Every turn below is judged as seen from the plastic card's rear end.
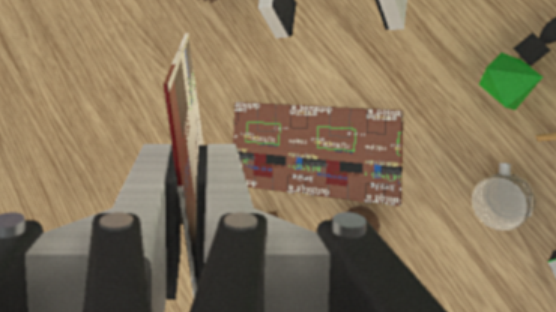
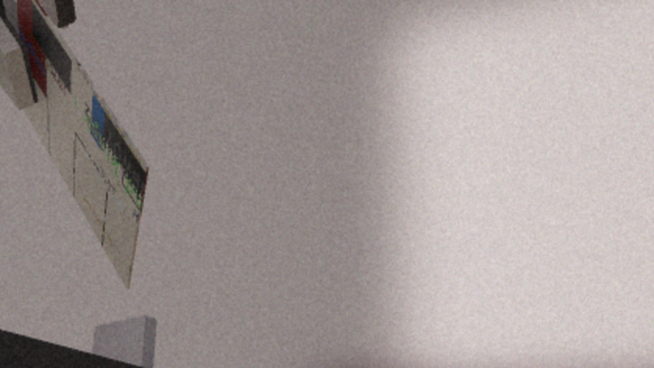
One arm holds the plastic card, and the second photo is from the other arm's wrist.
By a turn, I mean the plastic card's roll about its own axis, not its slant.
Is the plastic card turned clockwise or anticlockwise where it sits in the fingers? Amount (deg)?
8 degrees anticlockwise
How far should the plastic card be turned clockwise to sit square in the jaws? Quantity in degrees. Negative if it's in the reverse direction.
8
